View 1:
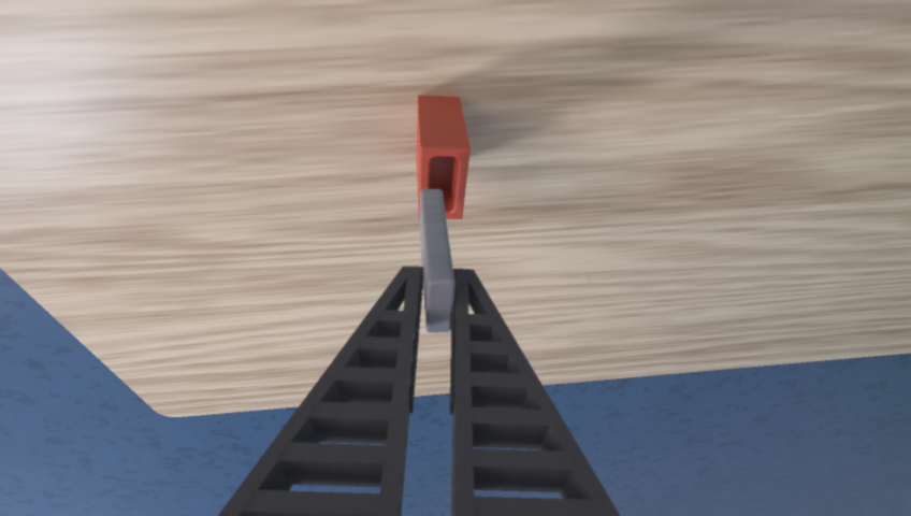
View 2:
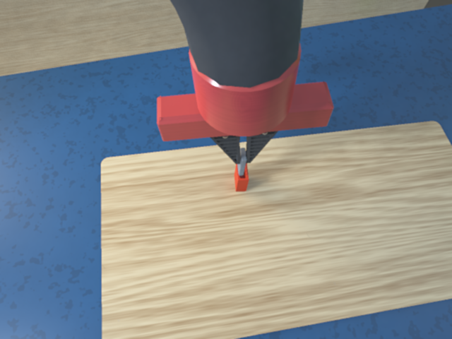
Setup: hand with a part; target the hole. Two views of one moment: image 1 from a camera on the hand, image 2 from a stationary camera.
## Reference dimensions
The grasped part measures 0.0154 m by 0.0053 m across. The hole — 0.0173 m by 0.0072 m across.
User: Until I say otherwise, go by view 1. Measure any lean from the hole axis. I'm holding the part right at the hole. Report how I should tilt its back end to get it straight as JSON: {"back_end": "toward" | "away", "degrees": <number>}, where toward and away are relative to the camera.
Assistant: {"back_end": "away", "degrees": 2}
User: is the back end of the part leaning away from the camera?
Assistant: no
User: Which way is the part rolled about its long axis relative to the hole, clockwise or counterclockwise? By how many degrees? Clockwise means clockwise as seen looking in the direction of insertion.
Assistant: counterclockwise, 1 deg
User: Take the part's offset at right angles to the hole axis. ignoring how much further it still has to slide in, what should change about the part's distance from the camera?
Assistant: make it closer
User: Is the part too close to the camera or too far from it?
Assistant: Too far
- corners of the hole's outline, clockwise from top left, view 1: (430, 157), (459, 158), (454, 213), (428, 212)
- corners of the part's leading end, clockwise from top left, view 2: (237, 163), (241, 163), (242, 175), (239, 175)
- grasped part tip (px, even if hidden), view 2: (240, 169)
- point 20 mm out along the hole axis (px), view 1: (448, 238)
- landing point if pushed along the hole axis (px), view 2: (239, 173)
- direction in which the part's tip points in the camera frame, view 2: [-0.07, 0.51, 0.86]
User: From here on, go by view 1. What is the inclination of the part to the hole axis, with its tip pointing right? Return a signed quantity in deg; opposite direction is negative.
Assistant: -1
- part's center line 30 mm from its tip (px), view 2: (243, 154)
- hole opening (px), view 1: (443, 186)
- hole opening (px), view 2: (242, 171)
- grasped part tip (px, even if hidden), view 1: (430, 214)
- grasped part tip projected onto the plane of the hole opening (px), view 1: (429, 193)
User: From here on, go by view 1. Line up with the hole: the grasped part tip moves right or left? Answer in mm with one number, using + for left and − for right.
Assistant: -3.7
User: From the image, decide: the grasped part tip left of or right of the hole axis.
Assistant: left
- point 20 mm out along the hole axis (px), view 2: (244, 162)
